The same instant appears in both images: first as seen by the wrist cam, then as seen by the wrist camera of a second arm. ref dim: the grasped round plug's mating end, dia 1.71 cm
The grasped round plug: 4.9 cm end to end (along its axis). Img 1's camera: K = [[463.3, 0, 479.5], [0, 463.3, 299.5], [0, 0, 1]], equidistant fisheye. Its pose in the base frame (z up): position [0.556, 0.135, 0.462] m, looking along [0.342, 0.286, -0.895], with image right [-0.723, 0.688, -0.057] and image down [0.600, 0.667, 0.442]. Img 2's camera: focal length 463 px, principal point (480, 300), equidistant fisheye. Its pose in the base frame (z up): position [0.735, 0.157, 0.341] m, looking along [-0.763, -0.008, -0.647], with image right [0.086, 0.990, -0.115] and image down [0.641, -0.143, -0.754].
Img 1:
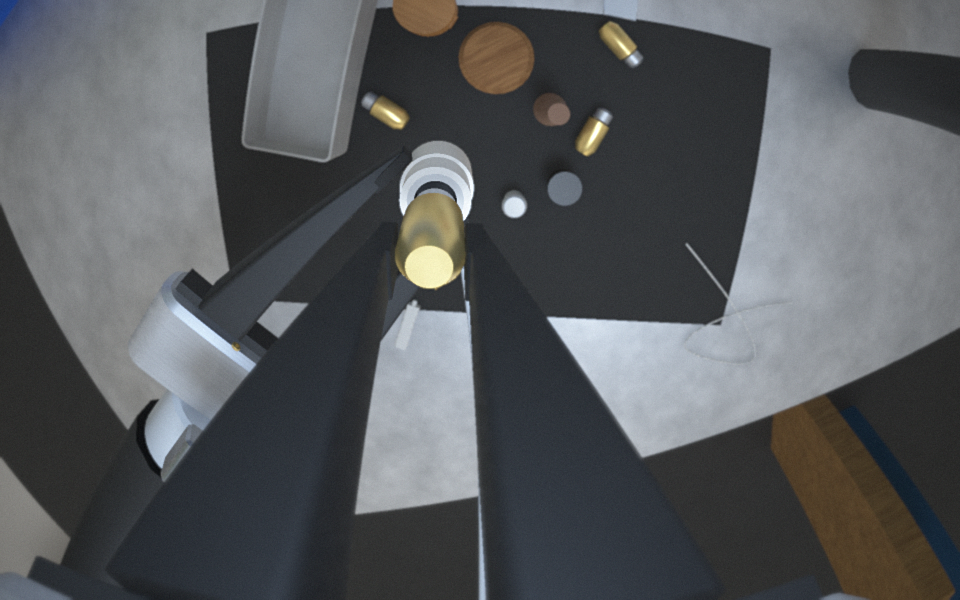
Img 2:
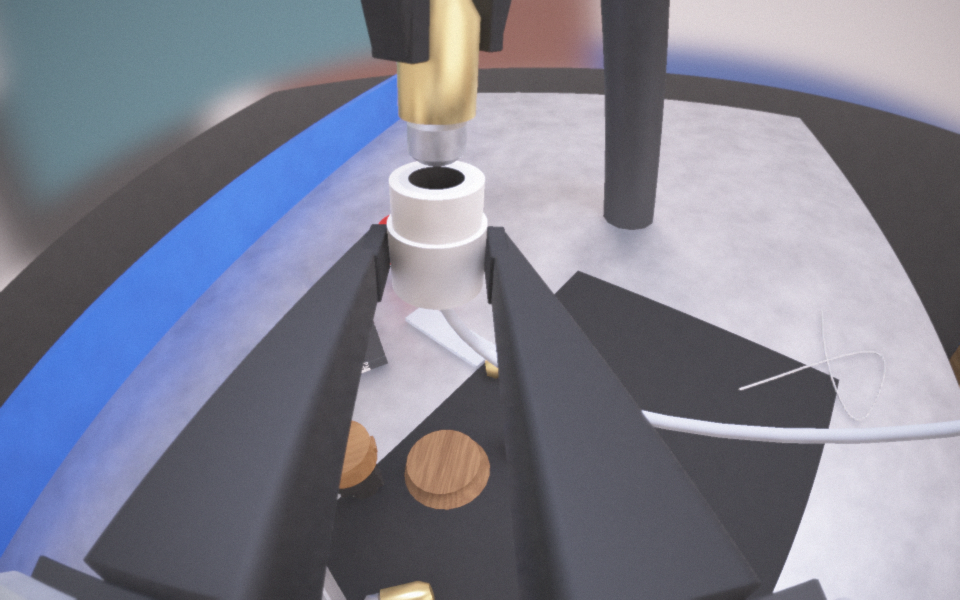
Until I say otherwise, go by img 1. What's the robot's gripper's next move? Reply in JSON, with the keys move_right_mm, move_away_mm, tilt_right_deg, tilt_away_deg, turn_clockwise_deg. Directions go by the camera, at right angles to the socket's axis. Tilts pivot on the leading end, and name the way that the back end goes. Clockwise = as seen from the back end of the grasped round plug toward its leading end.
{"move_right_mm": 0.0, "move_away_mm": -0.1, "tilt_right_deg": 0, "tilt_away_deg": 0, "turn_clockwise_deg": 0}

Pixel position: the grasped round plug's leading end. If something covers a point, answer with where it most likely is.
(434, 206)

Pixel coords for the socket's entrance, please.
(435, 201)

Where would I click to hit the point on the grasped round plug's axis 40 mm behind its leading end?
(430, 254)

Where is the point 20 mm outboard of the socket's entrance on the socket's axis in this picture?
(433, 220)

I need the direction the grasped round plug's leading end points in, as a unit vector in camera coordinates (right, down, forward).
[-0.05, -0.54, 0.84]

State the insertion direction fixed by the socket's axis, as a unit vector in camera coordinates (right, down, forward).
[-0.05, -0.54, 0.84]

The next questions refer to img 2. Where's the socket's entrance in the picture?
(436, 177)

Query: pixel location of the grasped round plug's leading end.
(436, 158)

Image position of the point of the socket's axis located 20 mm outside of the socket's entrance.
(436, 114)

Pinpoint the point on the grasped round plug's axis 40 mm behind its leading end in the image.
(438, 22)

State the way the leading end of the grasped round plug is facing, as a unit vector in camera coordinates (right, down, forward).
[-0.04, 0.77, 0.64]

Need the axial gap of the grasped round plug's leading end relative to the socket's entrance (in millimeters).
6.3 mm

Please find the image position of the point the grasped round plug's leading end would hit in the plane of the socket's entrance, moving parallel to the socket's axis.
(436, 177)

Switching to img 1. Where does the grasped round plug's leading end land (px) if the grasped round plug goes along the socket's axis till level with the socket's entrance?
(435, 201)

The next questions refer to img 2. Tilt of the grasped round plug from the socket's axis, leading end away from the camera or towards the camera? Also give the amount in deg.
0°
